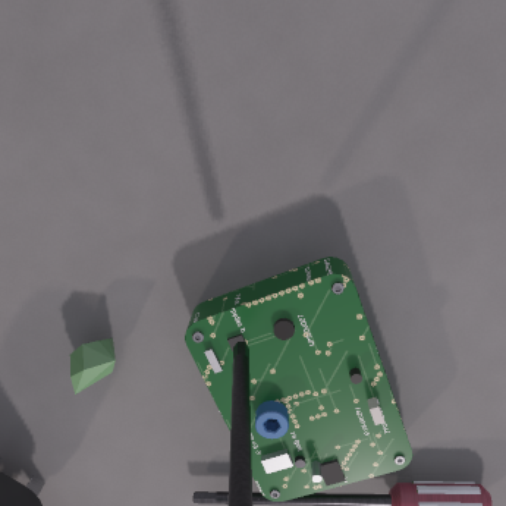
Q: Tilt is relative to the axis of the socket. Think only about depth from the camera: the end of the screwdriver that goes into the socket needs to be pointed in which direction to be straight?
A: Toward the camera
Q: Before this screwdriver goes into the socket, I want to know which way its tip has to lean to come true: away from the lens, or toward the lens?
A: Toward the lens
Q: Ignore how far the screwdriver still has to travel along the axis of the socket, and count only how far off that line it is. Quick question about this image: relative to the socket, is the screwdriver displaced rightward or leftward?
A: It's displaced leftward.
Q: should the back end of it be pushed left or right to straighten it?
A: left
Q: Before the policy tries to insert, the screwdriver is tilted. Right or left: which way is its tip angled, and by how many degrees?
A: Left, 3 degrees
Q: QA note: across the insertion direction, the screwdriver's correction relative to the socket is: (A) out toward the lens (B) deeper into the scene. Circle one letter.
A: B
